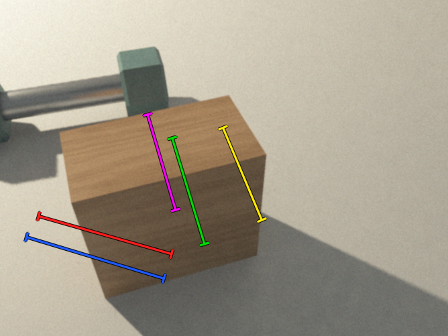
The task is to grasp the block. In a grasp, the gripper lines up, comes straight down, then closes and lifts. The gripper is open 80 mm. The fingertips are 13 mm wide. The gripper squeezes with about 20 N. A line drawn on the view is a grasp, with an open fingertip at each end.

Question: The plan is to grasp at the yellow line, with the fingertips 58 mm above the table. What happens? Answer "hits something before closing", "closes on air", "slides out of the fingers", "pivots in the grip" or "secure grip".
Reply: secure grip
